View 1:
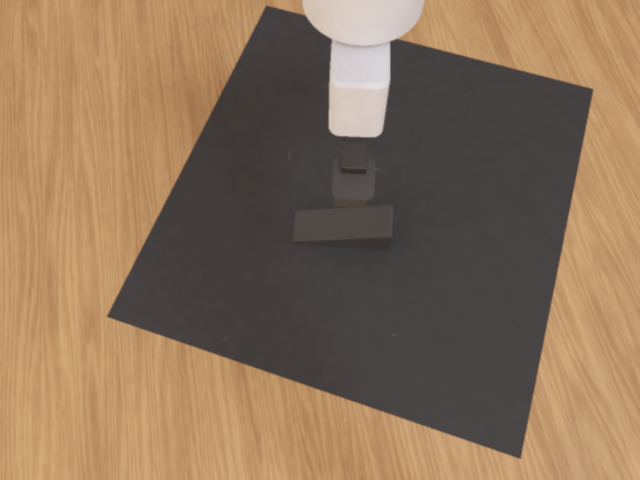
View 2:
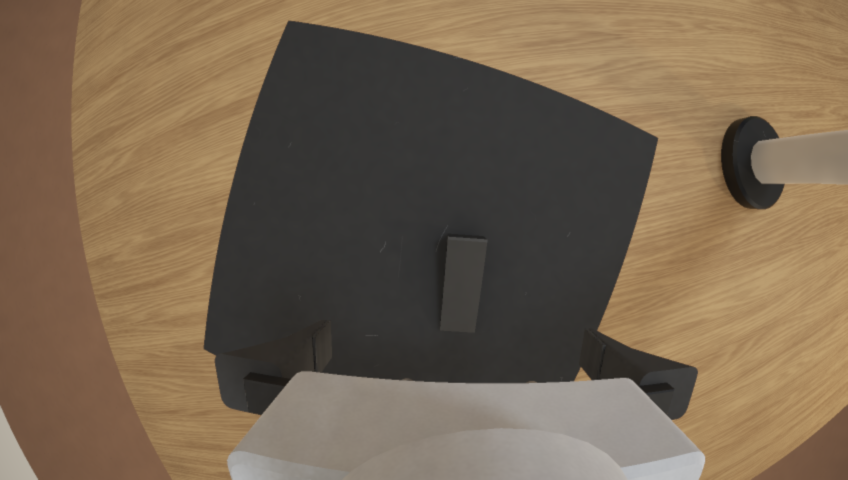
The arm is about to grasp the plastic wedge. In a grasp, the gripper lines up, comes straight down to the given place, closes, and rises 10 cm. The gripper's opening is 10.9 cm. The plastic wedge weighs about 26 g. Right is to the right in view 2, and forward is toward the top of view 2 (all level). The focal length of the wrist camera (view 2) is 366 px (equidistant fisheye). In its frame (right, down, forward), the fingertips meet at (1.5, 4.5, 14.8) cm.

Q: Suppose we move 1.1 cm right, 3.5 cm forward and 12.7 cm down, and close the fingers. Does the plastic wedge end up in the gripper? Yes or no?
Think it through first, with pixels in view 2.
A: Open fingertips: (393, 232) and (538, 238)
Their height above the table: 0.5 cm
Way in: clear.
The fingers overlap it by 1.9 cm from their tips.
Width at the pads: 2.7 cm
Once gripped, the pads press on it head-on.
Weight: about 26 g
Center of mass: (463, 273), 2.6 cm horizontally from the middle of where it's gripped
The pads can hold that.
Answer: Yes
